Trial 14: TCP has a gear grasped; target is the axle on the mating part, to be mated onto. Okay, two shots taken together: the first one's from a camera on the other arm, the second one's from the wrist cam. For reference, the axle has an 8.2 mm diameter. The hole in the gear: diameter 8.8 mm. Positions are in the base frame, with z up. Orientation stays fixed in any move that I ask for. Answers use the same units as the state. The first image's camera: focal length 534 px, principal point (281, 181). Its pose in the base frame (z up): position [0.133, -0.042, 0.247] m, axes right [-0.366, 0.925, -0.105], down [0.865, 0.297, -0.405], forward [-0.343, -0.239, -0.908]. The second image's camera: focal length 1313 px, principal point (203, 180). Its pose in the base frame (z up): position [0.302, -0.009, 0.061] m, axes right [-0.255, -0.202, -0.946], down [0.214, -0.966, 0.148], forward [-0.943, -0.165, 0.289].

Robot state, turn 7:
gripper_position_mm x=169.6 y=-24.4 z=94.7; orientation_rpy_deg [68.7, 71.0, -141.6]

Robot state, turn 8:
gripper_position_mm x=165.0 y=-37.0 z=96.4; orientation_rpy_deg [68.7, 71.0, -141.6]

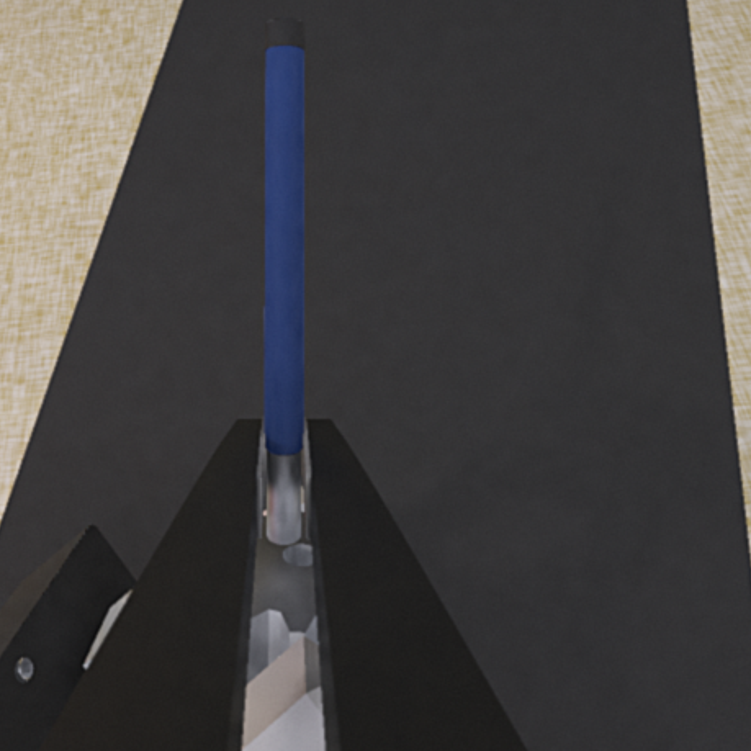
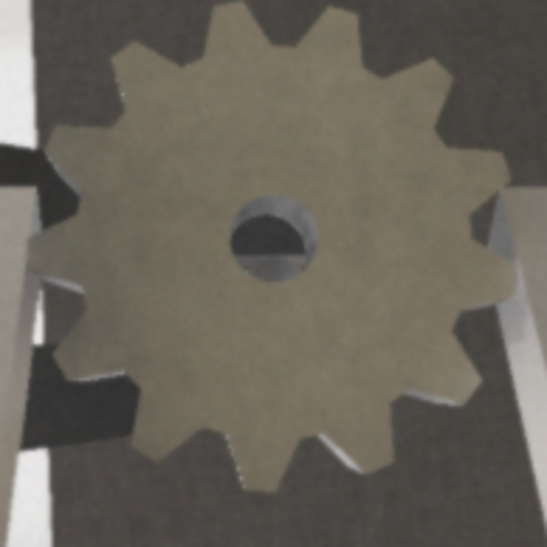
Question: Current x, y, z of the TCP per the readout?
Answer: x=165.0 y=-37.0 z=96.4
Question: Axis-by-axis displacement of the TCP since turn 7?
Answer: x=-4.6 y=-12.6 z=1.7
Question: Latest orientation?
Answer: [68.7, 71.0, -141.6]
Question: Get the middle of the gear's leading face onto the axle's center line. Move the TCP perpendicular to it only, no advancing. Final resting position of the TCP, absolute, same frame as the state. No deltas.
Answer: x=166.1 y=-41.1 z=95.6
